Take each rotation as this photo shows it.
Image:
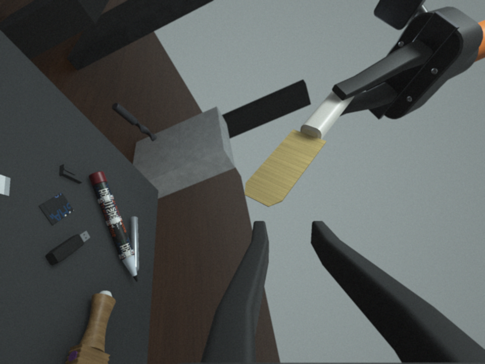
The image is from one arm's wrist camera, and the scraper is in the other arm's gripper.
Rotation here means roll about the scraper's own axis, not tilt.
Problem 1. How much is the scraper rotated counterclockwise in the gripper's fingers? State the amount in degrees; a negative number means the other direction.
18
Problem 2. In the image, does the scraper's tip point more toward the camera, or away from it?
Toward
